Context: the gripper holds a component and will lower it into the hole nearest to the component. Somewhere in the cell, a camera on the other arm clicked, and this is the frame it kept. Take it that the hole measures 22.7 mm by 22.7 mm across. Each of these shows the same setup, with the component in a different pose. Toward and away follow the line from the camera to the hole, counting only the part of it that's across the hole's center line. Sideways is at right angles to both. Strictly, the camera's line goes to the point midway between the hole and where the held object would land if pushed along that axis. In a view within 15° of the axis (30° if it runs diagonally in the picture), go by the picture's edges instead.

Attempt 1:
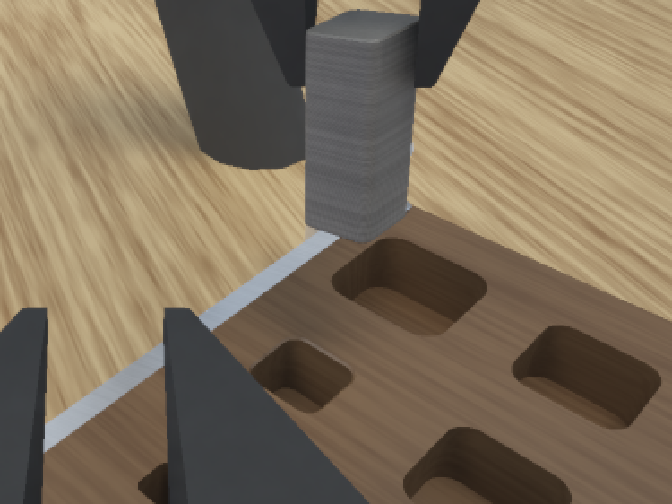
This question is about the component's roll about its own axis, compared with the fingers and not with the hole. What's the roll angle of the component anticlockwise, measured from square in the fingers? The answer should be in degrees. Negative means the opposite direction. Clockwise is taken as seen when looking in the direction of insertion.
-25

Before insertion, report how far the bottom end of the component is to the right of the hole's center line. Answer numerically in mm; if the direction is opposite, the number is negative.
+5

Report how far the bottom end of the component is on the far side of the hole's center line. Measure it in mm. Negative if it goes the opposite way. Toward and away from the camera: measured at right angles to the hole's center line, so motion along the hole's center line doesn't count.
+15

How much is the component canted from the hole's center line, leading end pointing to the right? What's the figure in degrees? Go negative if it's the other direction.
+8

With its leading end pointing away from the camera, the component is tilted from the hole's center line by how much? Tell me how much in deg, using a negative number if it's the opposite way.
-5

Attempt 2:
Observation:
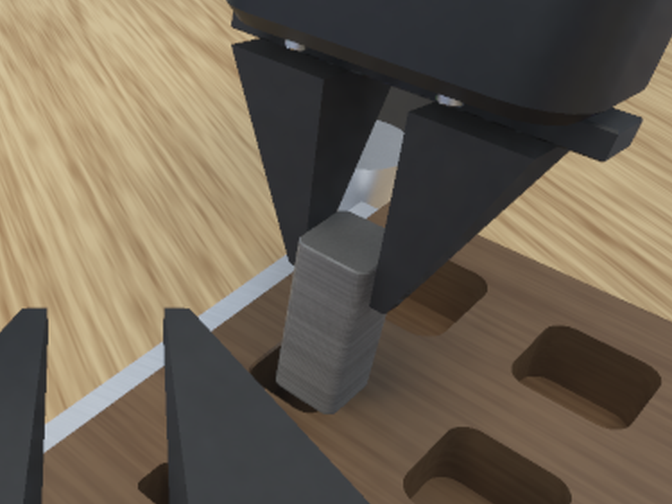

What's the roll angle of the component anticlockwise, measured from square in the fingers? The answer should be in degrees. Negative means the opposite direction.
0

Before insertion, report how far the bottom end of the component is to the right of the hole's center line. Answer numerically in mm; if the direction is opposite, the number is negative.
+6

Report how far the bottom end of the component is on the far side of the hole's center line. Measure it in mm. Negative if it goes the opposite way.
-2

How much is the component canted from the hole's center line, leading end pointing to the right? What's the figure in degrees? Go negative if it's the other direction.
0

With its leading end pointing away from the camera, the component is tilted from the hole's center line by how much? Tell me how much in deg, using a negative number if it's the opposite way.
0

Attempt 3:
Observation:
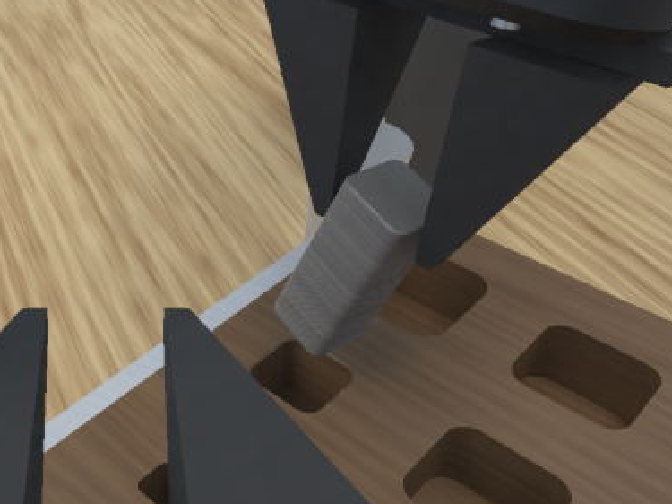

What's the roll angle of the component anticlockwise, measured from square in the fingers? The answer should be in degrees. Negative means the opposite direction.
-10

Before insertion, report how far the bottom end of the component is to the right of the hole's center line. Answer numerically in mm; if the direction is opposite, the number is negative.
+1

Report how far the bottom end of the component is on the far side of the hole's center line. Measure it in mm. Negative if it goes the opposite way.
+6

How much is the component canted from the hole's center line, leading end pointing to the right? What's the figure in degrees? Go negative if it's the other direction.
-14

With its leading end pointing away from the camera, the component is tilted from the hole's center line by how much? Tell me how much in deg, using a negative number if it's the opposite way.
+7

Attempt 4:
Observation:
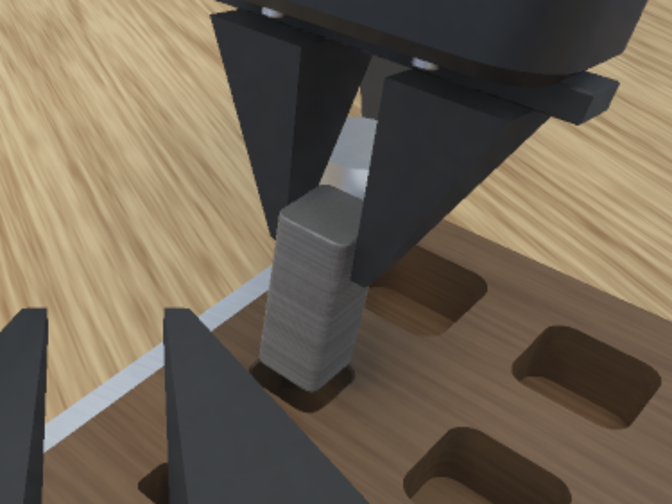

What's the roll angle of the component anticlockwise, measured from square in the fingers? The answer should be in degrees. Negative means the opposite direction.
0

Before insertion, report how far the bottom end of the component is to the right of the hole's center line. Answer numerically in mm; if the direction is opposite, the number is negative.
0

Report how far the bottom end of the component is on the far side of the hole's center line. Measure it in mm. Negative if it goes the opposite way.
0

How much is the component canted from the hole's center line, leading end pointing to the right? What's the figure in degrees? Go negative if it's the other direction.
0

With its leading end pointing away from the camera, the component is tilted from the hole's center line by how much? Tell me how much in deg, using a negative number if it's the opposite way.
0

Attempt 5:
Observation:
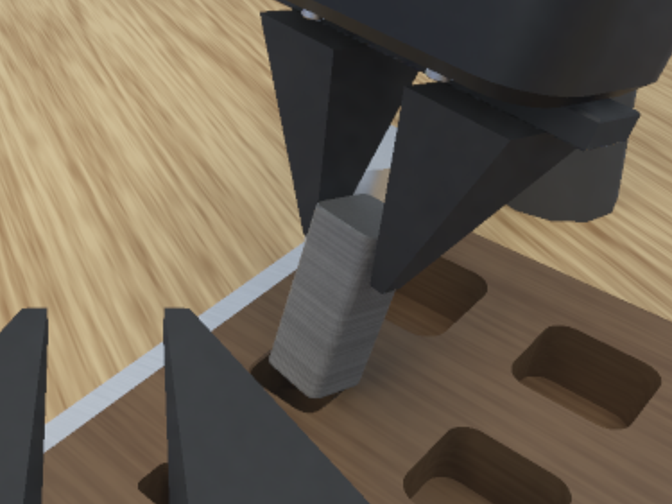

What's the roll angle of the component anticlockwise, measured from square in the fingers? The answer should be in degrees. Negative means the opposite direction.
0

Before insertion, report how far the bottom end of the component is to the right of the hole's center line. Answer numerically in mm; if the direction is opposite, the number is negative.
+3

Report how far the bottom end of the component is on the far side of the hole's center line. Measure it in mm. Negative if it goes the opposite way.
-2

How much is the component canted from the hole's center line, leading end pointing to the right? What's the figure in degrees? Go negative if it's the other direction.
-6

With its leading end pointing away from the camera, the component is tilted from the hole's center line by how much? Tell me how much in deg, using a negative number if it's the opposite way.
-10

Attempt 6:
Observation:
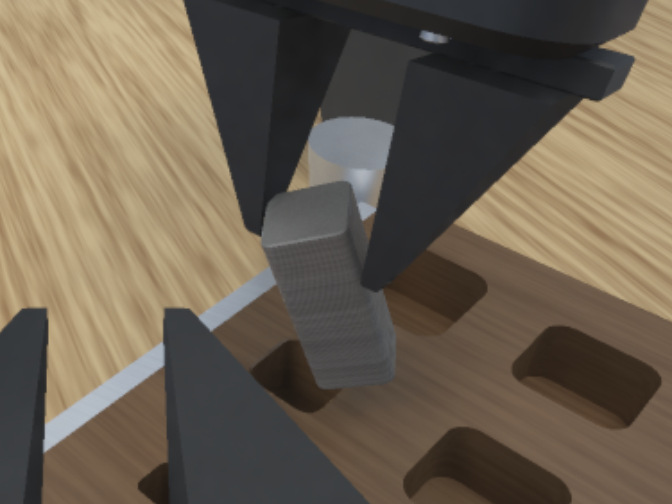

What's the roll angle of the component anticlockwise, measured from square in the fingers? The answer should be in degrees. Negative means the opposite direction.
+31

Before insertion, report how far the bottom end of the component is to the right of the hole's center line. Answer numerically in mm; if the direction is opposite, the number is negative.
+13

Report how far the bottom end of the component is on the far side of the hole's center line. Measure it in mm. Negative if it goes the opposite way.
-7

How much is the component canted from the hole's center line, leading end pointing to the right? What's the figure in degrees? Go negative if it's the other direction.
+22

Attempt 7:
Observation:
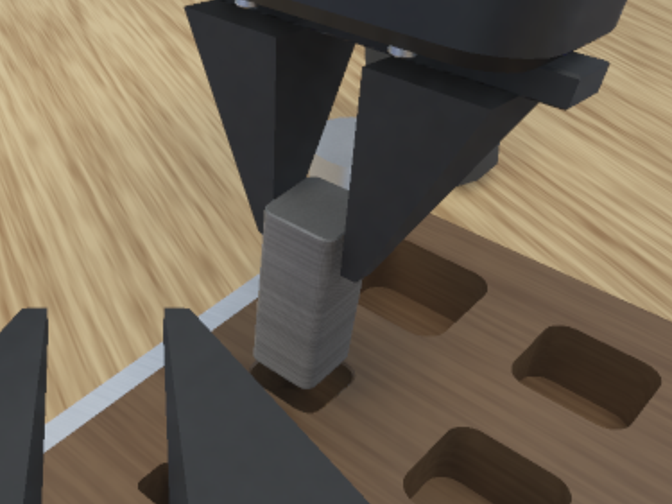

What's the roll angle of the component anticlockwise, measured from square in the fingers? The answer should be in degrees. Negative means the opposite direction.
0

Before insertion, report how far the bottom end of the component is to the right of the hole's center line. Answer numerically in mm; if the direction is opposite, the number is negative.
-1

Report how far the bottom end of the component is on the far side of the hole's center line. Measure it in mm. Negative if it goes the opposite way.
-4

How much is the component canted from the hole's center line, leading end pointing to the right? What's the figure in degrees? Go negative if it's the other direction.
+2

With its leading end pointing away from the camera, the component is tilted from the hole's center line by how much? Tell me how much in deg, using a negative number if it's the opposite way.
+2

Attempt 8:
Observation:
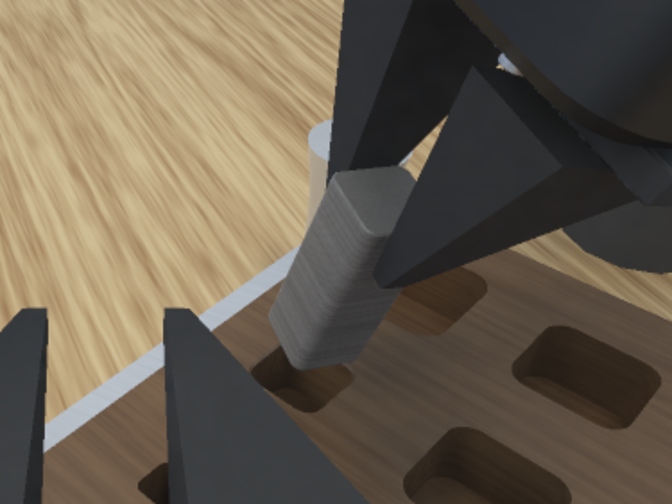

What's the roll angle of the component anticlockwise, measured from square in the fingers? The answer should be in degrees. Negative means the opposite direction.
0

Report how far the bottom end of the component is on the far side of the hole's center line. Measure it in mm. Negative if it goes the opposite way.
-6

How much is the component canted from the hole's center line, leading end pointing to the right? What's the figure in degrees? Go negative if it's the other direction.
-11

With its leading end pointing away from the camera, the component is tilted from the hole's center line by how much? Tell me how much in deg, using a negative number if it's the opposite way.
+6
